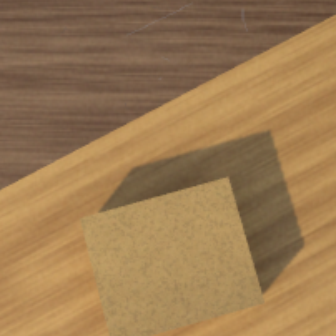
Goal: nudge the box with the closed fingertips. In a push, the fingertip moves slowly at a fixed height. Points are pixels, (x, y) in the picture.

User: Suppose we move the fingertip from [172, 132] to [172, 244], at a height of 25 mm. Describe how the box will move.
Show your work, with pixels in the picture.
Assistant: In the picture, it goes mostly down.
The center of mass is at [172, 260].
The push's line passes through the center of mass.
Pushing down, through the center of mass, slides it with almost no turn.
Answer: It slides along with almost no turn.
